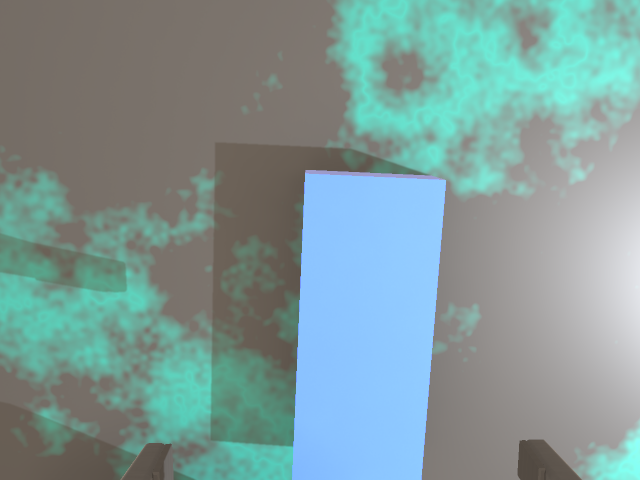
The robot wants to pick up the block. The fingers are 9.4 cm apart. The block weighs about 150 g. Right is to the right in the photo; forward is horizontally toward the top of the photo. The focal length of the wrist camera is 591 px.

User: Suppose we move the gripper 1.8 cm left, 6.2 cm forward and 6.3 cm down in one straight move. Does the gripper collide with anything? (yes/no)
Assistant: no
